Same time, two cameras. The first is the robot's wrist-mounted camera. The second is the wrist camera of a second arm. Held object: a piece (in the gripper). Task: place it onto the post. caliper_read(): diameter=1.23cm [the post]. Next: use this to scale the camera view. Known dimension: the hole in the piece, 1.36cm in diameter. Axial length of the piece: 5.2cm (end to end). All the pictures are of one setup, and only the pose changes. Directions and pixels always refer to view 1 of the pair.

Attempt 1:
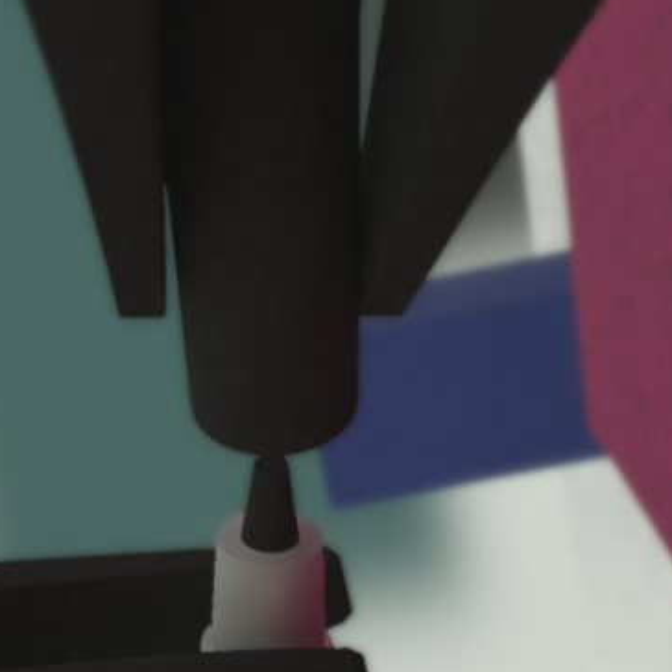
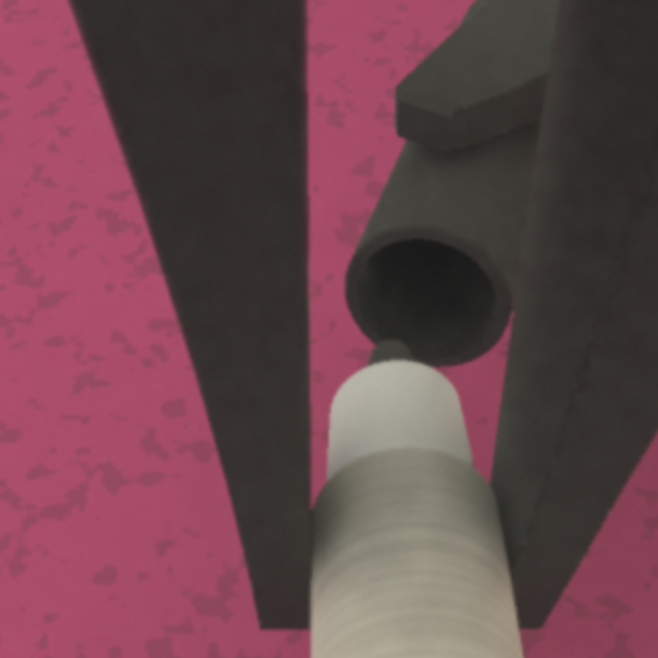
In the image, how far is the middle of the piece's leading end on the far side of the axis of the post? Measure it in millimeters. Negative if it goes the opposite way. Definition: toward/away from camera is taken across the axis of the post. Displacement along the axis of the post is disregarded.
-4
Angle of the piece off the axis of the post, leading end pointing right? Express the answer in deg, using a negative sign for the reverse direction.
3

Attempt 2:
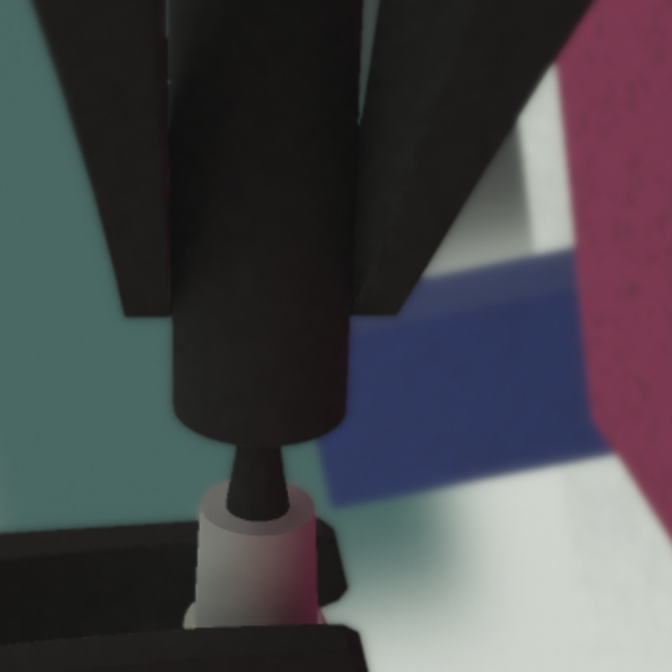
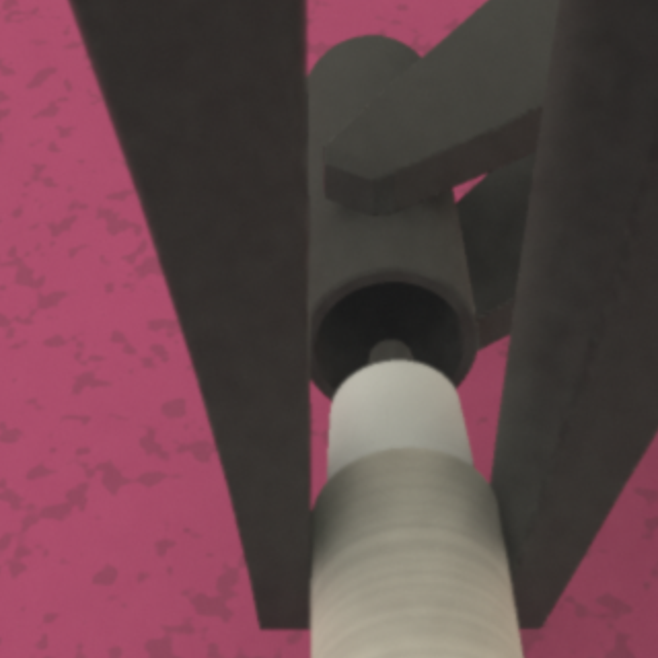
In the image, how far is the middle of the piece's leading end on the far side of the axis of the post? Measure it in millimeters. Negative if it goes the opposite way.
0
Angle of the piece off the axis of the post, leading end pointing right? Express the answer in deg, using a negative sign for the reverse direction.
0

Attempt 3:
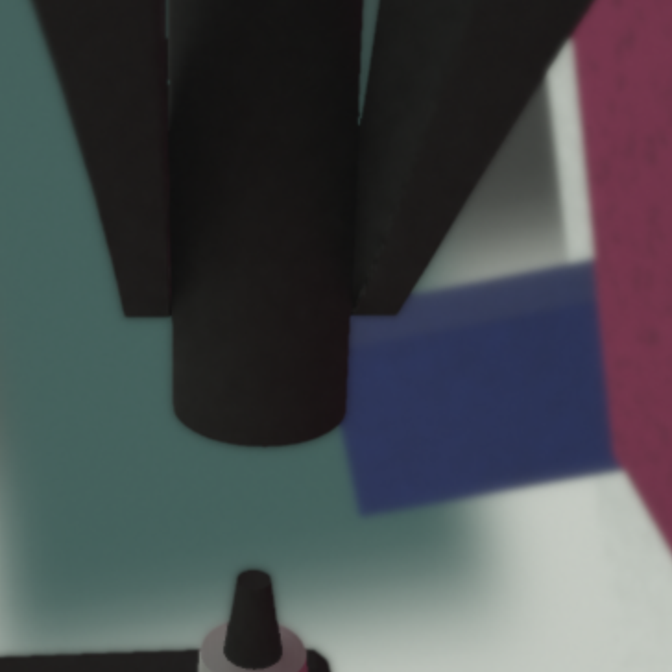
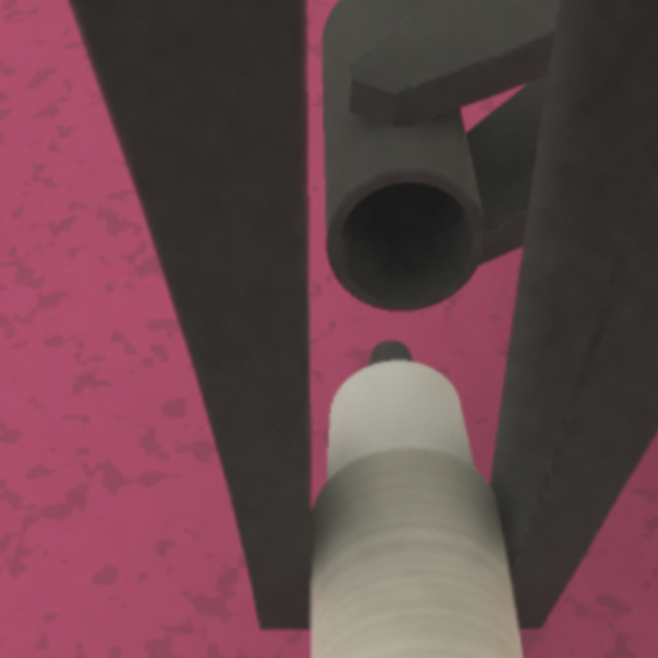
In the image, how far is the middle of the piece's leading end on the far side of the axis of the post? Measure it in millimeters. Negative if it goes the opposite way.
-3
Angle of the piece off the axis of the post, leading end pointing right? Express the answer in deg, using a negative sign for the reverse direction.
0
